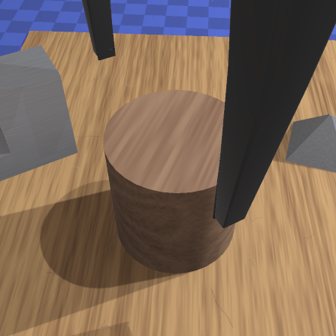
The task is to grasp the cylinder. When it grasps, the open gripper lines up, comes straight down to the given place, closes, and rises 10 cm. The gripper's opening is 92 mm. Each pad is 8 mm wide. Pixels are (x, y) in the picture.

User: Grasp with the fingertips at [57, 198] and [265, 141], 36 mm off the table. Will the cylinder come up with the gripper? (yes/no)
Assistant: yes
